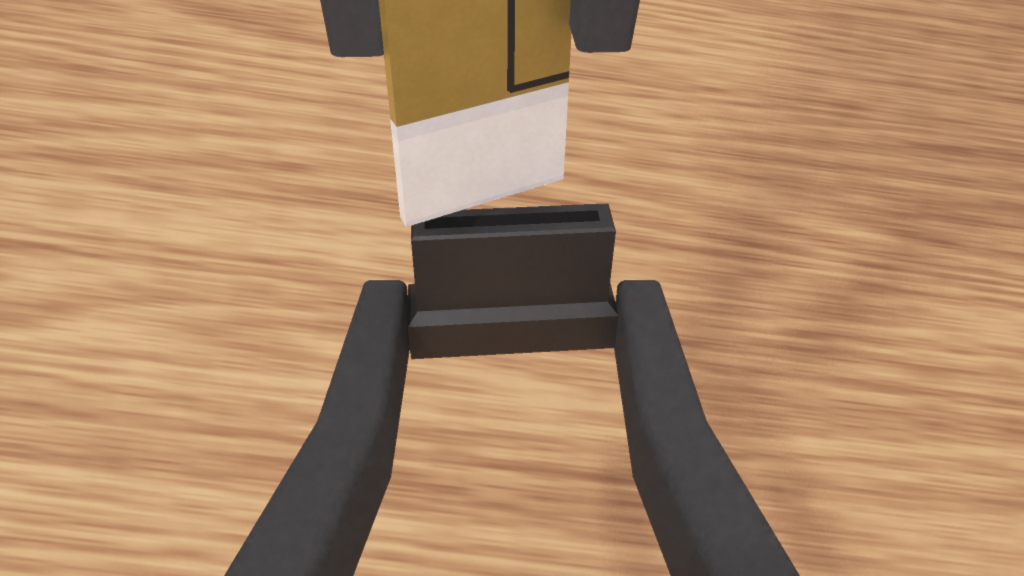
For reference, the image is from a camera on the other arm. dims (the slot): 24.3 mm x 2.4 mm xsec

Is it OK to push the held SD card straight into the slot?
Not yet. Twist the held SD card 22.3° clockwise, as seen from its tail end. Move the held SD card 3.9 mm right and 1.5 mm towards the camera. Then push it straight in.
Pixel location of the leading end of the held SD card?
[484, 199]
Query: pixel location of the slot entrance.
[512, 219]
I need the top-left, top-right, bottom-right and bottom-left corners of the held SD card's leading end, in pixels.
[400, 219], [556, 172], [563, 180], [406, 227]
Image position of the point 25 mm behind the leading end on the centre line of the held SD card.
[480, 31]
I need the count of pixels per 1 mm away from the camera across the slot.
4.5
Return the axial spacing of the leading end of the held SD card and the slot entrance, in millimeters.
2.4 mm
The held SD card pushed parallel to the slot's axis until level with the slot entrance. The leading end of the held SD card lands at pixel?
[484, 212]
